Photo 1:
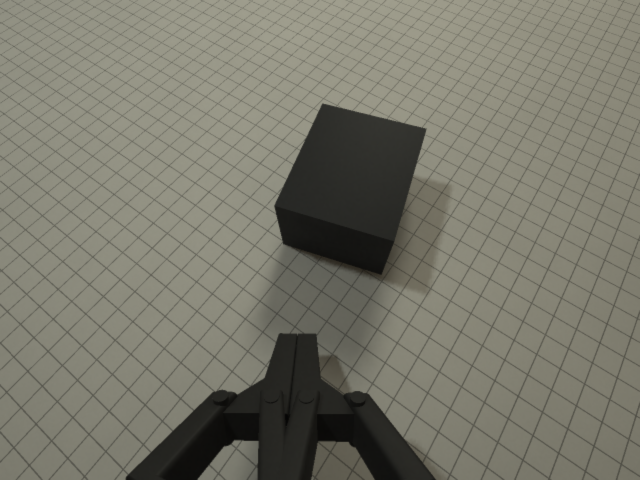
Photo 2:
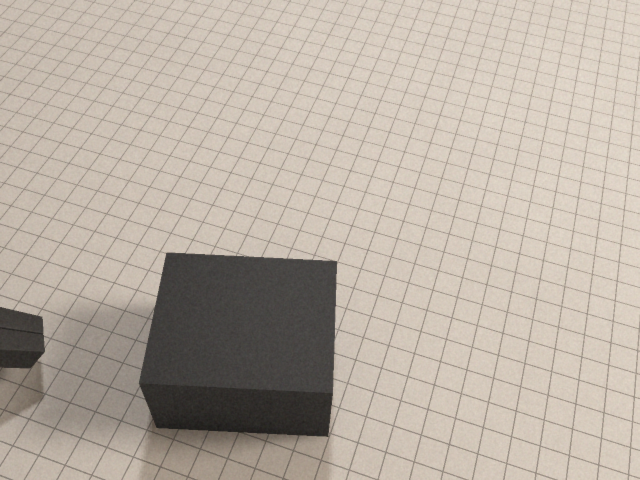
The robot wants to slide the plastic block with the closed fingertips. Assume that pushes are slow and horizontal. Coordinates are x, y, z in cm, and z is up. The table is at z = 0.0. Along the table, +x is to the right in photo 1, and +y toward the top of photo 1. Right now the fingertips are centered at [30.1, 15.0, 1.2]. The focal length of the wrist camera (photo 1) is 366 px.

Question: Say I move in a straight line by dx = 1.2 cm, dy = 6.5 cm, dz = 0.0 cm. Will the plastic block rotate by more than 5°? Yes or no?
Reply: Yes

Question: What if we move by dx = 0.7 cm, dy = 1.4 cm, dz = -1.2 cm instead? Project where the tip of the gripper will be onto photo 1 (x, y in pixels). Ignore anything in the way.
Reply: [317, 318]
